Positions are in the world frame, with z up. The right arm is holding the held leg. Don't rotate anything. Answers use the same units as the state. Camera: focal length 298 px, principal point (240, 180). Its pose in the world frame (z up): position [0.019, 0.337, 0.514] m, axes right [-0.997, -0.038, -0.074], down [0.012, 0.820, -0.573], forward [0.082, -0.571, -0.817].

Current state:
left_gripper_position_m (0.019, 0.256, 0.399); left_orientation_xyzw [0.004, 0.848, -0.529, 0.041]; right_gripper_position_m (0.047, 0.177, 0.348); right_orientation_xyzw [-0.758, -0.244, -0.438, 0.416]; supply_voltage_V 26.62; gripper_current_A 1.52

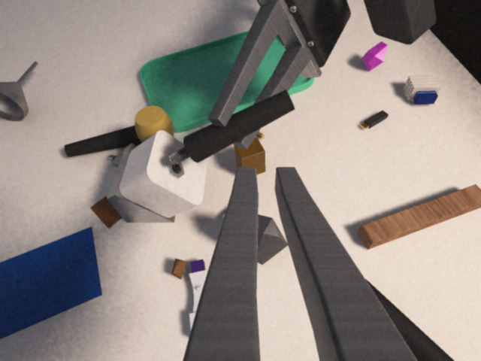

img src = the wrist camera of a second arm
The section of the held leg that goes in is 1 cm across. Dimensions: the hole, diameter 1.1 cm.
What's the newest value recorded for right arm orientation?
[-0.758, -0.244, -0.438, 0.416]

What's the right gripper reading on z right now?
0.348 m

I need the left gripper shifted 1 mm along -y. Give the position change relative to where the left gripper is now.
(0.000, -0.001, 0.000)
